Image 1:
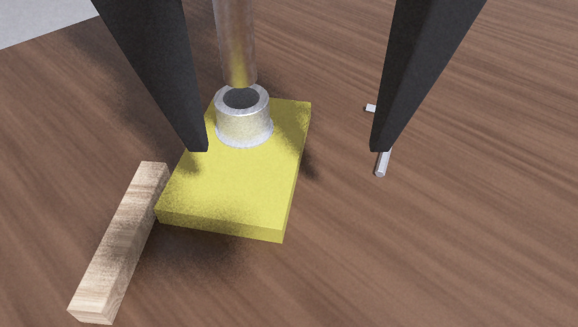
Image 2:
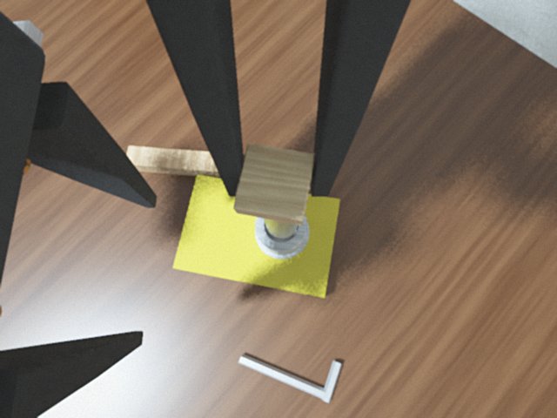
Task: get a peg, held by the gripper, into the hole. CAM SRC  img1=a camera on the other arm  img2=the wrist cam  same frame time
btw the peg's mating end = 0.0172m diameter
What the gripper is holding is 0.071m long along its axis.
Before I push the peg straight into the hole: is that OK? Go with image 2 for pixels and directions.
Yes. It's lined up and straight, so slide it straight in.
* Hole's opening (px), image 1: (241, 97)
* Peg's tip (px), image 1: (240, 78)
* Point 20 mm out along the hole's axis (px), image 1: (237, 64)
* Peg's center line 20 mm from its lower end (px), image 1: (236, 42)
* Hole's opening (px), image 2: (281, 225)
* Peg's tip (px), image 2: (282, 222)
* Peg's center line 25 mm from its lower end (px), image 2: (280, 211)
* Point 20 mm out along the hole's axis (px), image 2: (279, 217)
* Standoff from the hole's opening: 12 mm
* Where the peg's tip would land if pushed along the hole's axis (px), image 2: (282, 226)
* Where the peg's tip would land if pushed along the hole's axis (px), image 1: (242, 96)
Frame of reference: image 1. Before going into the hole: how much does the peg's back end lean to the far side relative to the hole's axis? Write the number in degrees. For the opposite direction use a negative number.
0
